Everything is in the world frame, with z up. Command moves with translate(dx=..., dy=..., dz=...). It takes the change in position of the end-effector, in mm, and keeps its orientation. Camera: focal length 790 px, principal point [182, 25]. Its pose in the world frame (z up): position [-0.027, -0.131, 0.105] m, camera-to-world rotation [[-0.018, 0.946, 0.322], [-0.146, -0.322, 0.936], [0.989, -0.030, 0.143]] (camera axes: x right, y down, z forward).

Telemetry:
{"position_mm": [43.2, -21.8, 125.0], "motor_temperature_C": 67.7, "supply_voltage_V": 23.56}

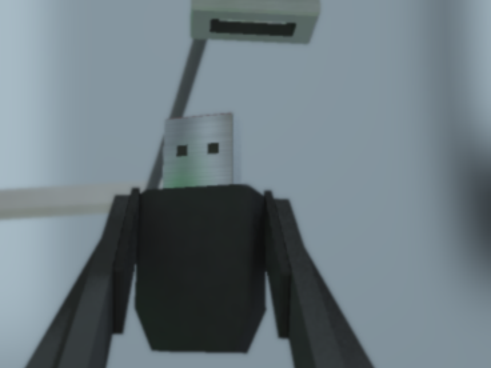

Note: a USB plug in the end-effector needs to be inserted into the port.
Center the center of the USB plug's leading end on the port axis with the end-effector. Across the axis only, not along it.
translate(dx=-14.2, dy=-15.8, dz=3.9)

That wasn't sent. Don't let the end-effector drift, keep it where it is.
translate(dx=0.0, dy=0.0, dz=0.0)
